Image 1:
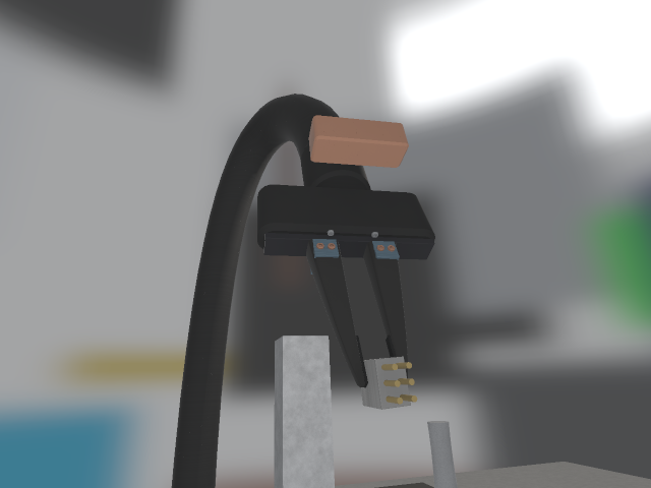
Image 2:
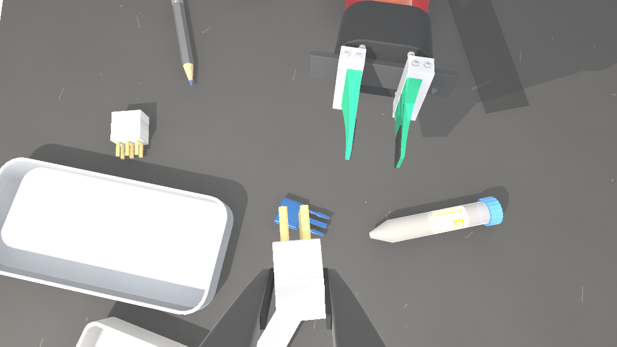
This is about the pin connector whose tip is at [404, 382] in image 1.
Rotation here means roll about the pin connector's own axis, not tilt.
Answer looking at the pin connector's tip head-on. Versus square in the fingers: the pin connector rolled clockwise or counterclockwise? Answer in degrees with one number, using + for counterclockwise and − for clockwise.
4
